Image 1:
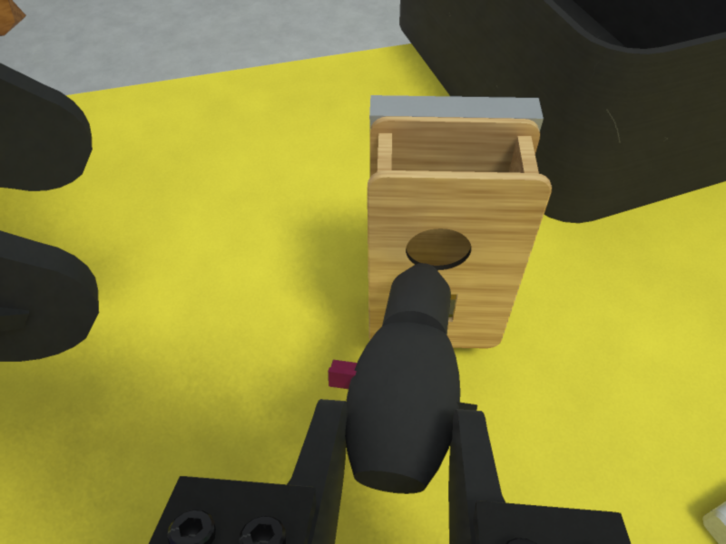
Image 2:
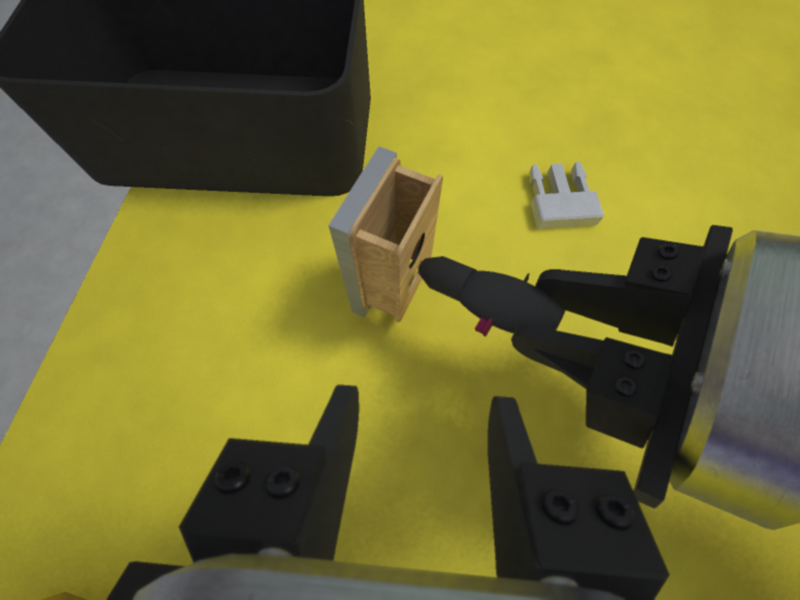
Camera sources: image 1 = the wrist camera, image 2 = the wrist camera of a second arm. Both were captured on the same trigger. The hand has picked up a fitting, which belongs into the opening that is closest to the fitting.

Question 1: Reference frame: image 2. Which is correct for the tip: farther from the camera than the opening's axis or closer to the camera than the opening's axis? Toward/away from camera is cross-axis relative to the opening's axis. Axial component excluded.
farther
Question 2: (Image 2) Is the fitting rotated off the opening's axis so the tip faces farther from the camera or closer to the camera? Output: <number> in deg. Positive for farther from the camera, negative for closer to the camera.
16
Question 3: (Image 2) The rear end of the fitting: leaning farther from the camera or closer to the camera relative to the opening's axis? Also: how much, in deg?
closer, 16°
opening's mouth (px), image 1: (438, 250)
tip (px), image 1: (423, 275)
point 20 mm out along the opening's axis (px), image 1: (441, 323)
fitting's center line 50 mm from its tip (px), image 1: (393, 458)
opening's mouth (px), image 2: (417, 250)
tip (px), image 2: (423, 266)
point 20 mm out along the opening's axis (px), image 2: (465, 270)
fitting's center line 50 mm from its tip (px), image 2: (545, 318)
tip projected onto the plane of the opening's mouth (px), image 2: (413, 262)
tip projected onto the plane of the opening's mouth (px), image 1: (423, 261)
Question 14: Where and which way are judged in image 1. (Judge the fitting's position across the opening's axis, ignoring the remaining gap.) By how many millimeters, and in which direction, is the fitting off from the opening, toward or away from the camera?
3.7 mm away from the camera
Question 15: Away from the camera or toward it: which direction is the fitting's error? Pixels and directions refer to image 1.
Away from the camera.
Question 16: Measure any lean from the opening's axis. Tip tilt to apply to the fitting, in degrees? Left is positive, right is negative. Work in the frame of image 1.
+6°
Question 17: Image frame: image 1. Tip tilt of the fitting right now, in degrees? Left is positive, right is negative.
-6°
